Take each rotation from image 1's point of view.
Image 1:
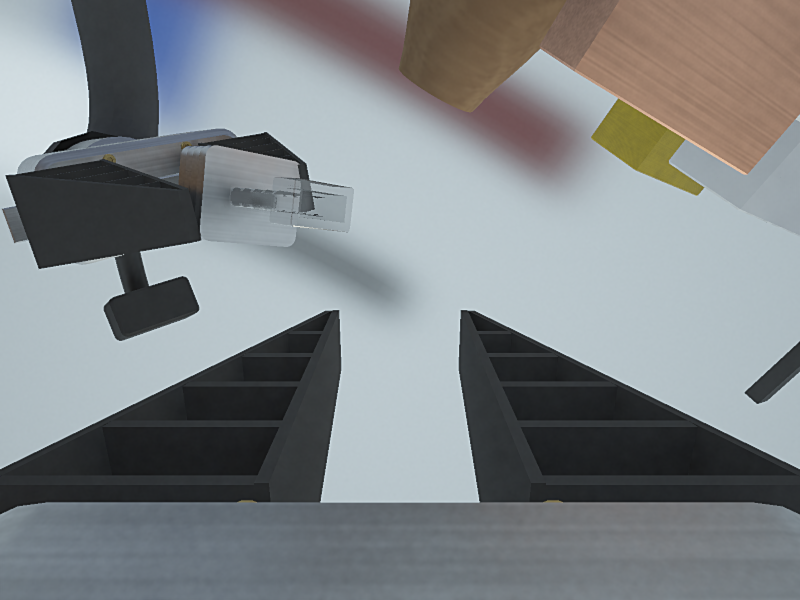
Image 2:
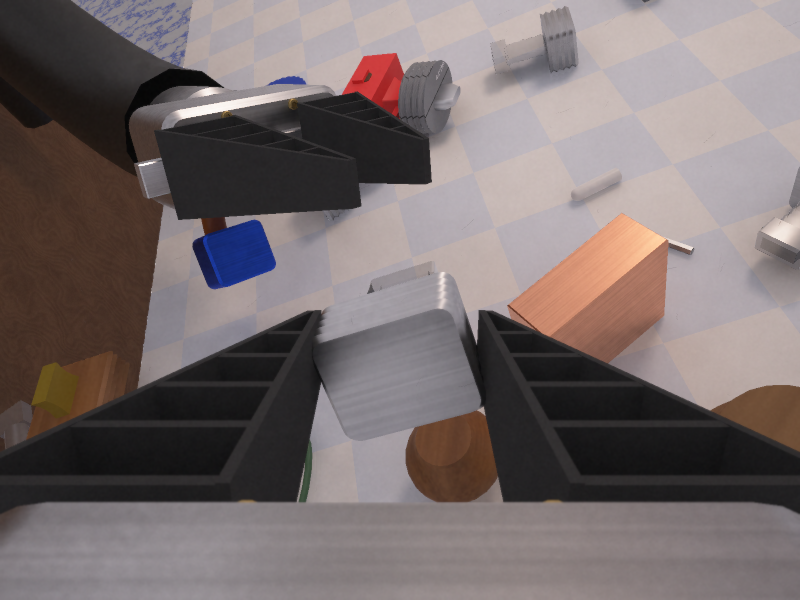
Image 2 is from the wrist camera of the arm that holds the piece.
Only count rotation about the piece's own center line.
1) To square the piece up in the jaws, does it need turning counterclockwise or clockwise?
Counterclockwise
